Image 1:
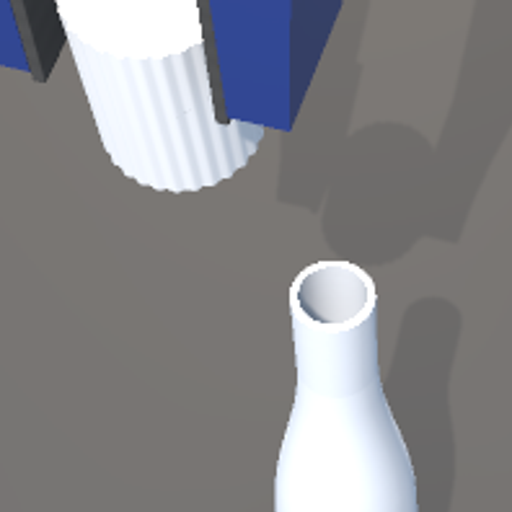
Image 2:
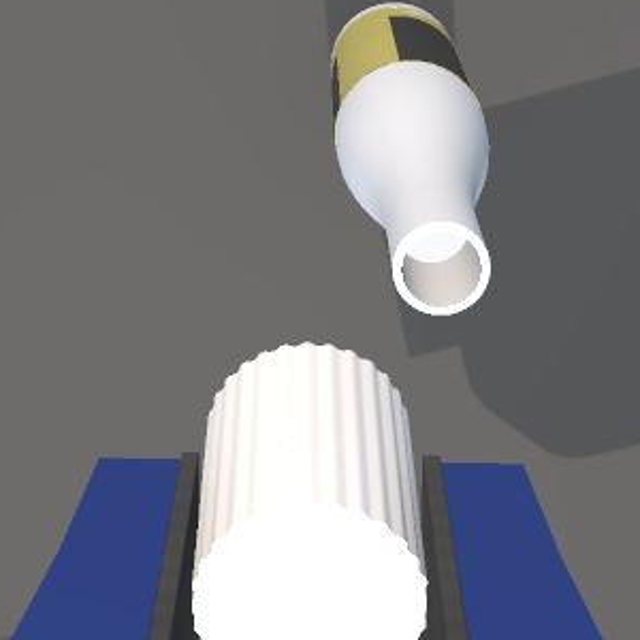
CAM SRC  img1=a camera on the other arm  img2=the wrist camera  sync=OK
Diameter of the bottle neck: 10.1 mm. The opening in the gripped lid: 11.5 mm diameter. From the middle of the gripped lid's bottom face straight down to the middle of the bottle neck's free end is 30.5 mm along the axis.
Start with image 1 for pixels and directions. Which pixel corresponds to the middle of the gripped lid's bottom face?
(183, 118)
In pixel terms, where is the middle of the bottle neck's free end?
(332, 294)
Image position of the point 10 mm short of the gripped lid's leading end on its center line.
(168, 59)
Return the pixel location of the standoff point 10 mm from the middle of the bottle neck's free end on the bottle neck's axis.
(329, 242)
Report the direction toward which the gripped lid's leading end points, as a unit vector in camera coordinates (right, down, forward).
[0.05, 0.31, 0.95]
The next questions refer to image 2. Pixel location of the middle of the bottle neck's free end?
(441, 269)
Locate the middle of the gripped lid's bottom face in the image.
(308, 432)
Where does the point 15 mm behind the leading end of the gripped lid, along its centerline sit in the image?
(309, 542)
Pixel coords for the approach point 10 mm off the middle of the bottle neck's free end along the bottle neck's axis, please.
(449, 304)
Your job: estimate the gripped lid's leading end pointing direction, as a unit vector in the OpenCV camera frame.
[0.00, -0.31, 0.95]
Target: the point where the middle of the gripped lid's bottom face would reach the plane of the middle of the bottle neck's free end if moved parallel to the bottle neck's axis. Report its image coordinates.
(308, 303)
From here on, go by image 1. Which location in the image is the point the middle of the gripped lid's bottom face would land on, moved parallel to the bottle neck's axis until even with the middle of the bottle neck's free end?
(212, 293)
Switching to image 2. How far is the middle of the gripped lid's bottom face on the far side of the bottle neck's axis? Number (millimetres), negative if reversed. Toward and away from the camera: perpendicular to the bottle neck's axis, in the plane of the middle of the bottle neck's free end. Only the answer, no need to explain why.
2.1
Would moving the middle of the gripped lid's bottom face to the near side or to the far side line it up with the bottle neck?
Near side
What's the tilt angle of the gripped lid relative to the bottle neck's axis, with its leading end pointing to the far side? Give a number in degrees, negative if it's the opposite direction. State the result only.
-7
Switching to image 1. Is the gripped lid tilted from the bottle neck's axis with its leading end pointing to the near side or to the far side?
Far side
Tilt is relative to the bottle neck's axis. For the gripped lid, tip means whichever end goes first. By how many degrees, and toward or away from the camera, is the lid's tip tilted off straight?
7 degrees, away from the camera.
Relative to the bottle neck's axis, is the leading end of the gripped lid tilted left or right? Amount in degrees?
3° right
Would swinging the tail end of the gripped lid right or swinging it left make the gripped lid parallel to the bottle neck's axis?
Right
